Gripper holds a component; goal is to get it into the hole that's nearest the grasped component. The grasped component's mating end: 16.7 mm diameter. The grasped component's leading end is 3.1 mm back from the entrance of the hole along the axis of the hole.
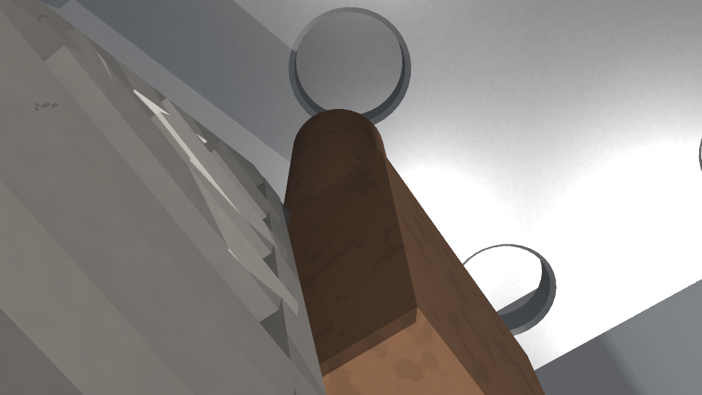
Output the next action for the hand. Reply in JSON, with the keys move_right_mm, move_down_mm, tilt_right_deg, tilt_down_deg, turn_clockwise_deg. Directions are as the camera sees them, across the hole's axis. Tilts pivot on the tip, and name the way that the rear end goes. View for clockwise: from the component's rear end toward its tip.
{"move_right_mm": 2.2, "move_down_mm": -14.2, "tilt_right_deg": -1, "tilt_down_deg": -1, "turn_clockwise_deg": 0}
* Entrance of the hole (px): [349, 70]
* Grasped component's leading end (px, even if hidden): [338, 150]
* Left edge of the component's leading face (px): [301, 151]
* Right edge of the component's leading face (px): [375, 150]
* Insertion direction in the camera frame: [-0.02, -0.37, 0.93]
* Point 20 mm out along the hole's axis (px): [352, 95]
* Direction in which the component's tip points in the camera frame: [-0.03, -0.39, 0.92]
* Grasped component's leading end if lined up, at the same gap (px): [350, 73]
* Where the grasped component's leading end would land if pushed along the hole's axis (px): [338, 145]
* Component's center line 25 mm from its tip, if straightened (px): [338, 201]
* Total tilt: 1°
